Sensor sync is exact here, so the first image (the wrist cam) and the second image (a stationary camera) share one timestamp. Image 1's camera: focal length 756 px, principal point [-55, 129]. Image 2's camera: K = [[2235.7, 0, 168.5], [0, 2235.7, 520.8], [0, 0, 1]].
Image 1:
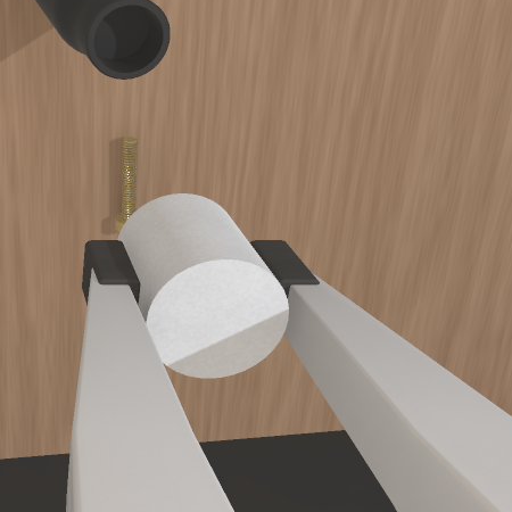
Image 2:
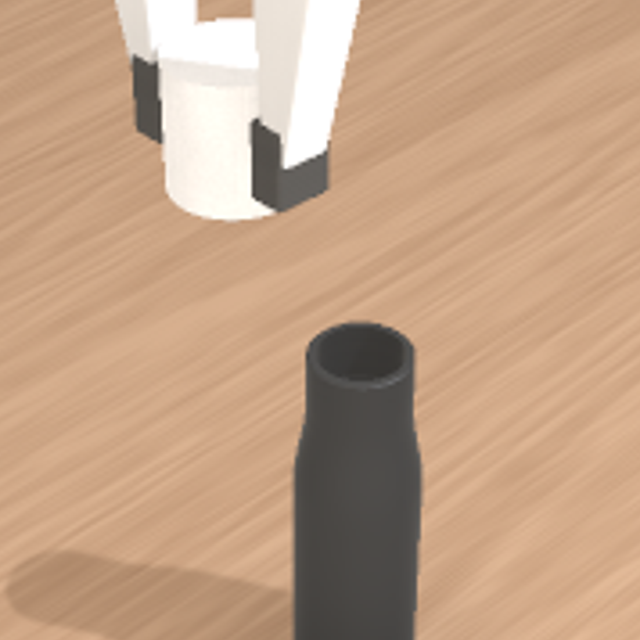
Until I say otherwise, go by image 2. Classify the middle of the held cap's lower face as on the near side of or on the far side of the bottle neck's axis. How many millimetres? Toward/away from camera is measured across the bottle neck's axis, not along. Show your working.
Image 2: leading end at [236, 184], bottle neck at [360, 353]
Image 1: leading end at [175, 246], bottle neck at [128, 39]
Let g be the gap along the axis, d the offset away from image 2's camera, and s the offset to the right in image 2
s ≈ -24.9 mm
In image 2 it looks 31.2 mm out along the axis: 0.79 g + 0.61 d + 0.02 s = 31.2
In image 1 it looks 39.9 mm out along the axis: 0.38 g - 0.92 d - 0.03 s = 39.9
Solving: g = 55.3 mm, d = -19.7 mm
=> near side, 19.7 mm
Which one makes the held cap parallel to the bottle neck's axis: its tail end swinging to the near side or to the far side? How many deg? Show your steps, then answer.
Leading end at [236, 184]
20 mm back along its center line: [232, 88]
If it were straight, that would be at [234, 91]
The difference has a component of 2.7 px to the far side
At about 2.87 px/mm, that's 2.7 / 2.87 = 0.9 mm
Its tail end leans asin(0.9 / 20) = 3° that way, so its leading end points to the near side
=> near side, 3°
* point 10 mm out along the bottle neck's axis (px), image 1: [139, 49]
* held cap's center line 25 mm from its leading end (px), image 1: [213, 313]
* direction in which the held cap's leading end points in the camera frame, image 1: [0.00, -0.36, 0.93]
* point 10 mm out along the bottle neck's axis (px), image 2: [361, 315]
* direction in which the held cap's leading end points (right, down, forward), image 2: [0.05, 0.78, 0.63]
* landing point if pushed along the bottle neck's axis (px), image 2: [240, 412]
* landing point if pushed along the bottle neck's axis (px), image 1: [112, 146]
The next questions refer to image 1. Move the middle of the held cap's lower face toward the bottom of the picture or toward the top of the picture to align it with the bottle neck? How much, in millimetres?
up, 31.7 mm
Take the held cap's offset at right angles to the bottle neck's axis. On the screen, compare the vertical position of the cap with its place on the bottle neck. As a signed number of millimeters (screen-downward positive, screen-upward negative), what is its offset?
+31.7 mm
